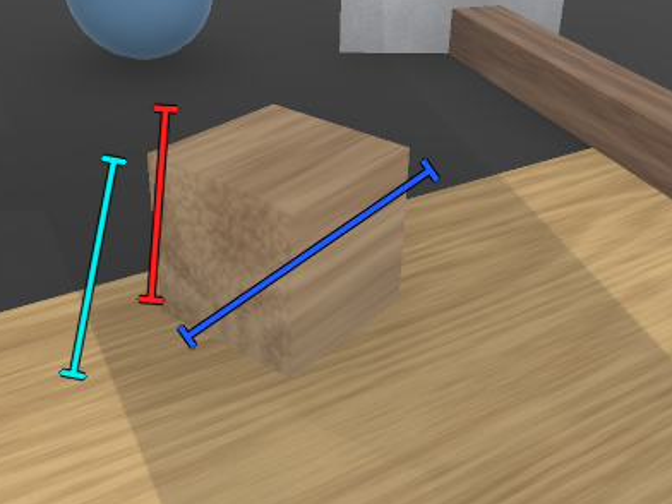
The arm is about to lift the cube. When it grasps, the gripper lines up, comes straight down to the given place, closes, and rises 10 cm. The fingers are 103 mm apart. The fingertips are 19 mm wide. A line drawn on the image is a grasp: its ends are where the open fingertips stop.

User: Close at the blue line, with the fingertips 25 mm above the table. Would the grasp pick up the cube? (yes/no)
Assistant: yes
